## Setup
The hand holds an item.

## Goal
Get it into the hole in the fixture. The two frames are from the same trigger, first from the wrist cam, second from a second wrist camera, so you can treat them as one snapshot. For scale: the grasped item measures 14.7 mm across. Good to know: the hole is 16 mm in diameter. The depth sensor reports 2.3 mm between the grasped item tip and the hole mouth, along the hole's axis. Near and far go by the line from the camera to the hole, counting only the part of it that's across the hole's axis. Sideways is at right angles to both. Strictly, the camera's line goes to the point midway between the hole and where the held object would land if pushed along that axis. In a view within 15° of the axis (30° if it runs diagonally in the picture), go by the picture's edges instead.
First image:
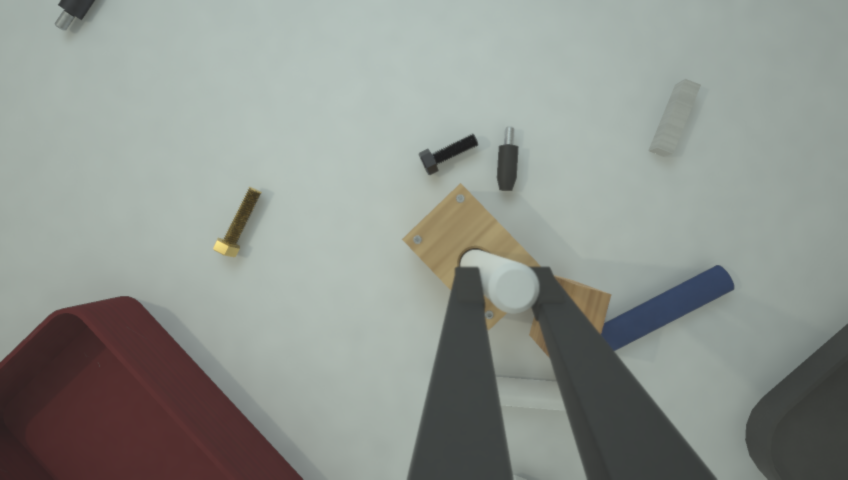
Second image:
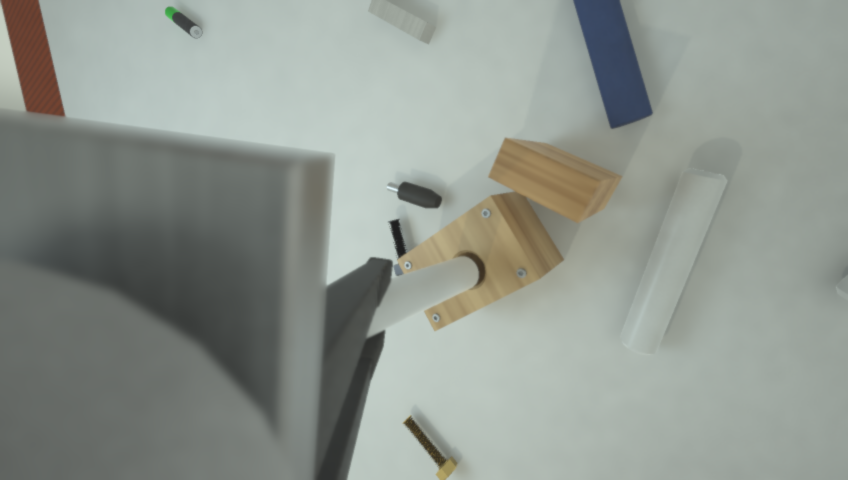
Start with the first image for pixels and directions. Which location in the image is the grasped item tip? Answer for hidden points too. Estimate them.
(475, 264)
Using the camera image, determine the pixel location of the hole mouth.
(475, 264)
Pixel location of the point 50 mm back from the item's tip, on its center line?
(495, 277)
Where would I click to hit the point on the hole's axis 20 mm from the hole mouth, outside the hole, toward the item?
(480, 268)
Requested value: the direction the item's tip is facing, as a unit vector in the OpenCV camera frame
[-0.02, 0.01, 1.00]
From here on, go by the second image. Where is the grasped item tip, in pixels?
(465, 272)
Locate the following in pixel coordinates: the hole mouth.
(468, 270)
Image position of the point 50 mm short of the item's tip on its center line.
(397, 299)
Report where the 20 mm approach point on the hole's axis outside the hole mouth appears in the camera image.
(445, 281)
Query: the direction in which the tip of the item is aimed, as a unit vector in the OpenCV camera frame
[0.55, -0.09, 0.83]
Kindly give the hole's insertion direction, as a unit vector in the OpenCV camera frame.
[0.55, -0.14, 0.82]
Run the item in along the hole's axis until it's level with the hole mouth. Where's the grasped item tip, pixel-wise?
(467, 270)
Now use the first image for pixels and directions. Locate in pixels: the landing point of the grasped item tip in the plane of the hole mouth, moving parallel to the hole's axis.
(474, 264)
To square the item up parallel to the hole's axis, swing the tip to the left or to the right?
right
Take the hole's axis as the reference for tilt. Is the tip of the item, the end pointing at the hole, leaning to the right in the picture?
No
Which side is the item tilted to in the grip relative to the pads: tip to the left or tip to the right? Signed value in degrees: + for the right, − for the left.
-2.8
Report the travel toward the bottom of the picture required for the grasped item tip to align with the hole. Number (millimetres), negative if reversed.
0.0
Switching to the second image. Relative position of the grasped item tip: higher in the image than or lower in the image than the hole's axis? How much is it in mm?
lower, 0.3 mm
